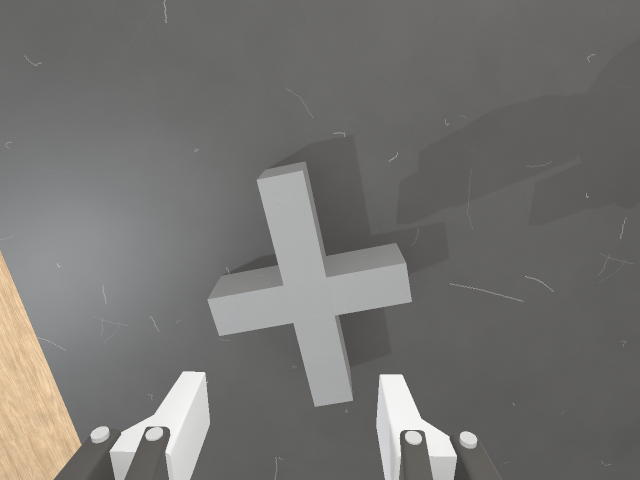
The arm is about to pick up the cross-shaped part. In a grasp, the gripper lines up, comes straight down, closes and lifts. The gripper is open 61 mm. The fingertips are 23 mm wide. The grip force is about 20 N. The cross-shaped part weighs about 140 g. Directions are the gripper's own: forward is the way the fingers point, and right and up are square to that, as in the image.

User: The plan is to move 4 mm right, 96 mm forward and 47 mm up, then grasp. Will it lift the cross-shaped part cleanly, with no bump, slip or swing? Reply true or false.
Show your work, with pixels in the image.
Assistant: Open fingertips: (255, 206) and (367, 207)
Their height above the table: 11 mm
Way in: clear.
The fingers overlap it by 20 mm from their tips.
Width at the pads: 25 mm
Once gripped, the pads press on it head-on.
Weight: about 140 g
Center of mass: (310, 288), 48 mm horizontally from the middle of where it's gripped
The pads can hold that.
Answer: true
